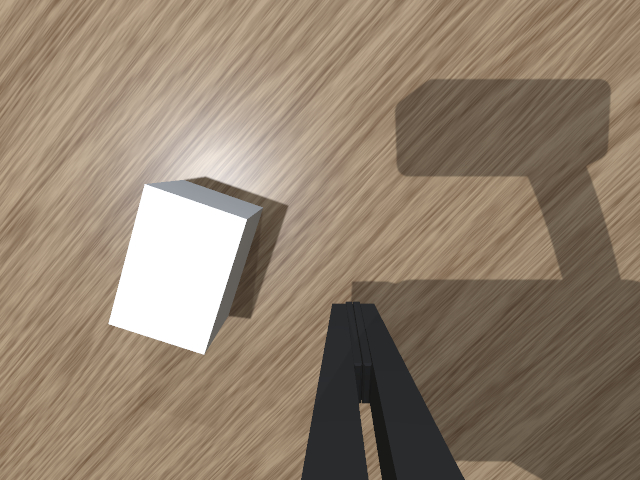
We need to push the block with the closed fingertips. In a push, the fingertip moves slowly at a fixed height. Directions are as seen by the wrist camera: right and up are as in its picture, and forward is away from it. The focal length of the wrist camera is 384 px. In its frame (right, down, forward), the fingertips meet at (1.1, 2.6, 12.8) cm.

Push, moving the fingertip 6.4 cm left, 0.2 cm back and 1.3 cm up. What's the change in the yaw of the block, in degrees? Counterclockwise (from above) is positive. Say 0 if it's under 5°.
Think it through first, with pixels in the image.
The push goes from (352, 317) to (157, 280).
In the image, it goes mostly left.
The center of mass is at (192, 260). Projected to the push's height, it's at (186, 265).
The push's line passes below the center of mass.
Pushing left, below the center of mass, turns it clockwise.
Answer: -38

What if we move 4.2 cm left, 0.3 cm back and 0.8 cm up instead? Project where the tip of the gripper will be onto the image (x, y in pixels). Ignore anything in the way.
(222, 295)

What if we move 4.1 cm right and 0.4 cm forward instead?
(470, 315)
